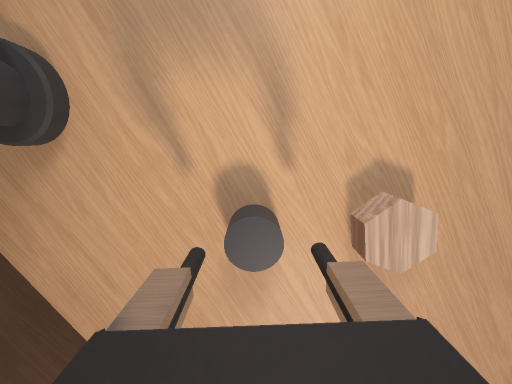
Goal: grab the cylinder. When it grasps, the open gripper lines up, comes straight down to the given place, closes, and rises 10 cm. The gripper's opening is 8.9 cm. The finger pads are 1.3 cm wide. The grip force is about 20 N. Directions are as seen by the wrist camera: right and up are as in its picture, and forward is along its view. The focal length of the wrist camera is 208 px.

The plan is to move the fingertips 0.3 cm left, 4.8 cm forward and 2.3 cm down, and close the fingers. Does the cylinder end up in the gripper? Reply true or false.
false

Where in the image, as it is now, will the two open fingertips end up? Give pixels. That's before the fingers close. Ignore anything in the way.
(214, 261) and (295, 258)
